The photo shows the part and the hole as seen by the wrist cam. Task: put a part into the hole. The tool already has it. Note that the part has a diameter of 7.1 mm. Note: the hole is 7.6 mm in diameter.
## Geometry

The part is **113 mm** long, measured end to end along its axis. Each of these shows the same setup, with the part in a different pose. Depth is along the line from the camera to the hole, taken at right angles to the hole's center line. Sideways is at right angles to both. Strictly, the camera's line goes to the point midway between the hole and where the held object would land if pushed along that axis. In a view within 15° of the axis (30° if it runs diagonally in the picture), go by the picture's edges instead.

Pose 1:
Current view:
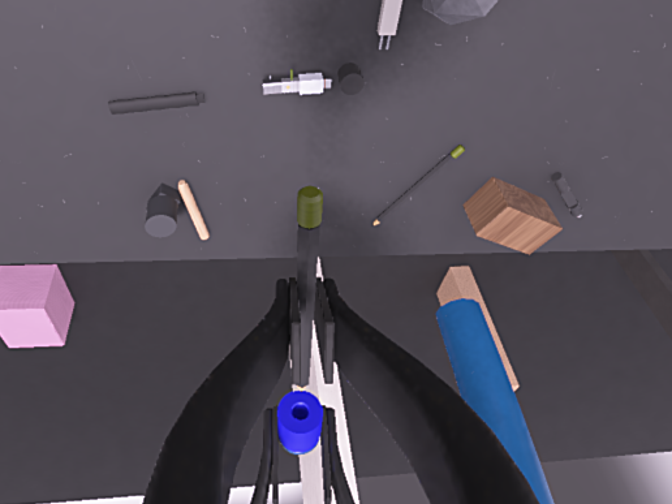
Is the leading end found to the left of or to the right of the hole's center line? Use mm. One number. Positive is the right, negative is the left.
0.0
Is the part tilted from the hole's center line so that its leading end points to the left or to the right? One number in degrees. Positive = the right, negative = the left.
0.0
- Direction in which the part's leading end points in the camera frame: [-0.02, 0.70, 0.71]

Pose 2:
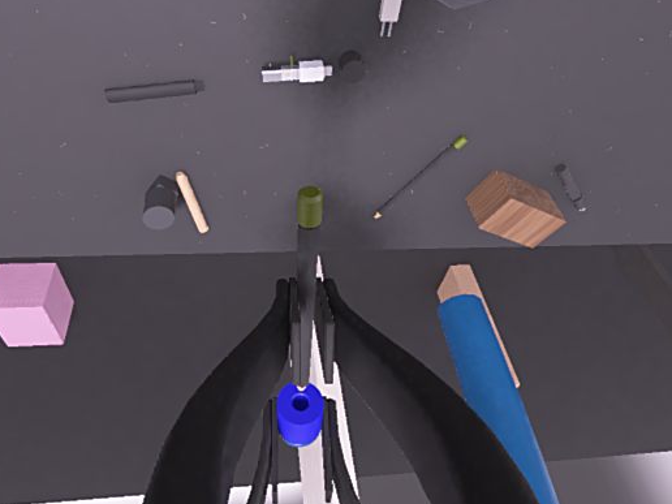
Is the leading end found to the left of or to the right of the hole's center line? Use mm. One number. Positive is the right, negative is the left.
0.1
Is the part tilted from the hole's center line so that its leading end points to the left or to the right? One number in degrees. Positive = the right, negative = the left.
0.0
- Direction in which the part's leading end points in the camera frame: [-0.02, 0.70, 0.71]

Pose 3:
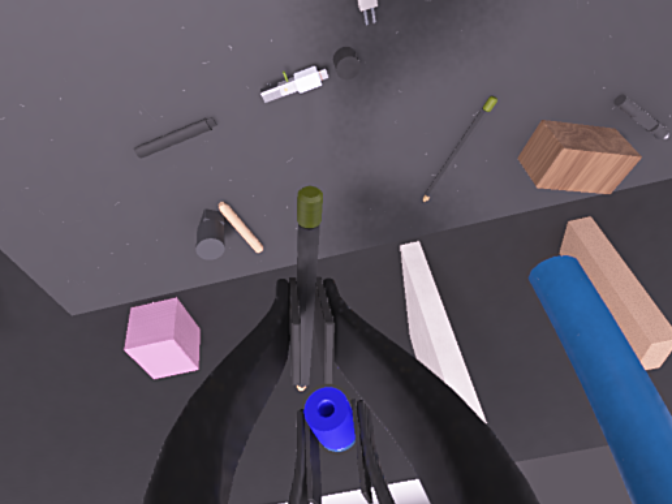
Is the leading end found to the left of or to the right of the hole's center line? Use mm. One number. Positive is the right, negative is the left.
-5.6
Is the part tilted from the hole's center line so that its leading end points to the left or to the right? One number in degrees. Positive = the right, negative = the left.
-15.7
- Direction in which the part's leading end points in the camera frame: [-0.02, 0.70, 0.71]

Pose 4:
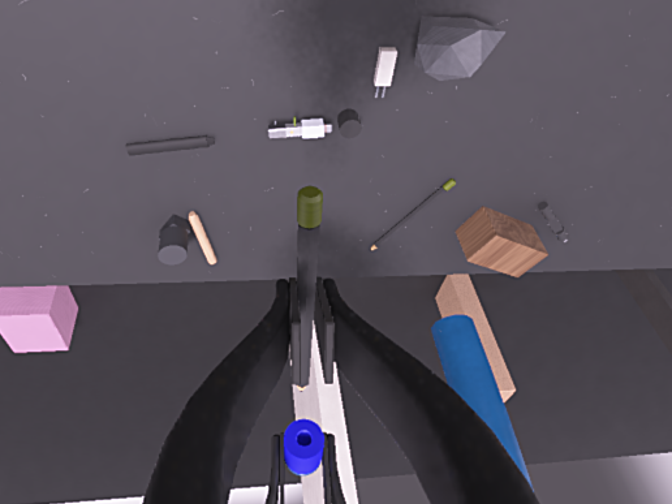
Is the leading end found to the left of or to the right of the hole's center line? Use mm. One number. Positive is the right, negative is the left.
-2.6
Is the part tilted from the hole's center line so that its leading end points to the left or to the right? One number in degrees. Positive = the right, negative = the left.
0.0
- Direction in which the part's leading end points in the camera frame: [-0.02, 0.70, 0.71]

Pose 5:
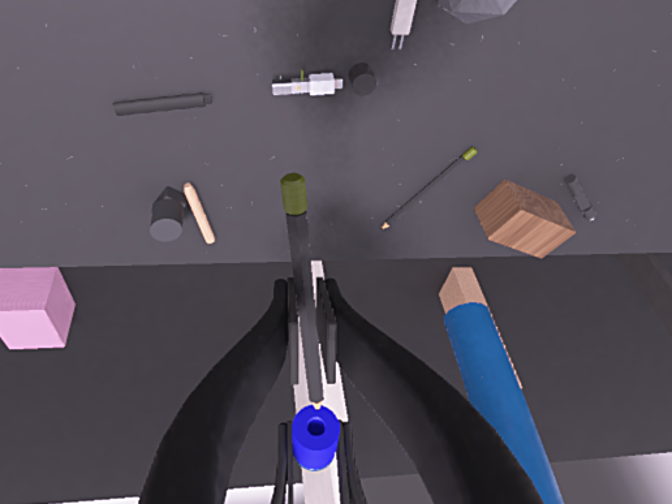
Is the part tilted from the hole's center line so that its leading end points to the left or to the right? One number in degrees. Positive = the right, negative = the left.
7.1
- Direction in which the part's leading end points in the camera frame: [0.09, 0.79, 0.60]

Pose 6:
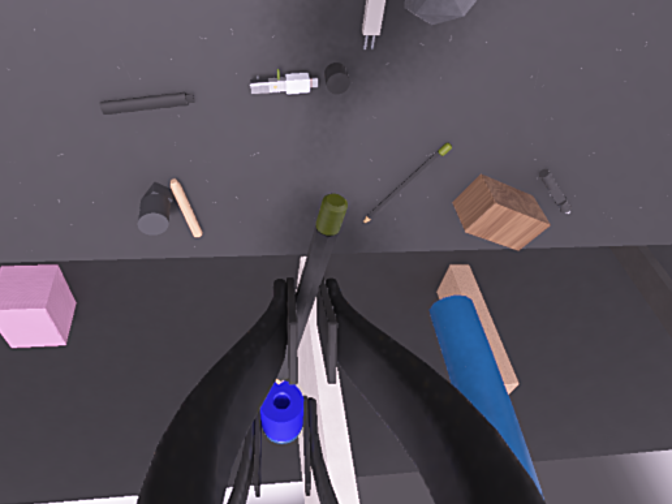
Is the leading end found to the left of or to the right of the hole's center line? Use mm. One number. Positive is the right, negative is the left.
-1.5
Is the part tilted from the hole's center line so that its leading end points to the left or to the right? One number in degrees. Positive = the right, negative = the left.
-9.0
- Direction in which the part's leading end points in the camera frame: [-0.17, 0.65, 0.74]

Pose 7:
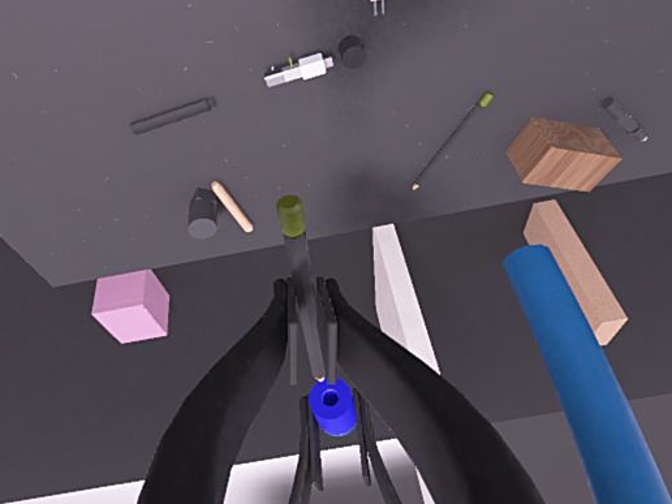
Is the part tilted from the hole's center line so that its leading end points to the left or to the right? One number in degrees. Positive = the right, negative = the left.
-5.5
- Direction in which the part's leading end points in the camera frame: [0.11, 0.64, 0.76]

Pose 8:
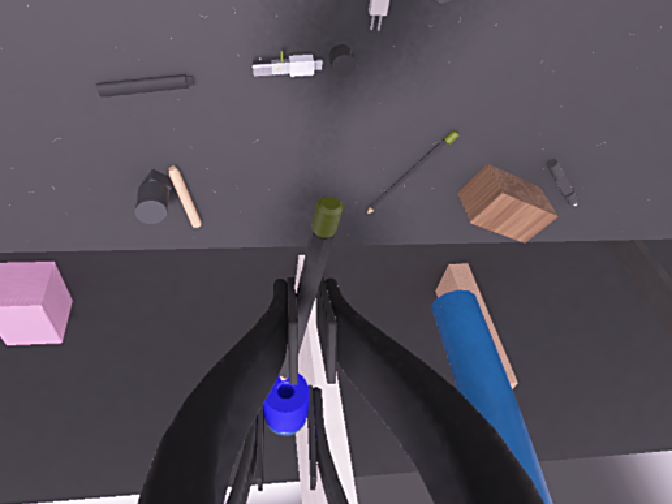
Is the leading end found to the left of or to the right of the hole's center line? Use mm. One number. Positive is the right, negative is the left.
-1.4
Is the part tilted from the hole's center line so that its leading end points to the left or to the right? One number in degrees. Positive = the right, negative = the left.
-6.8
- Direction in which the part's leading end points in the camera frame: [-0.14, 0.64, 0.76]
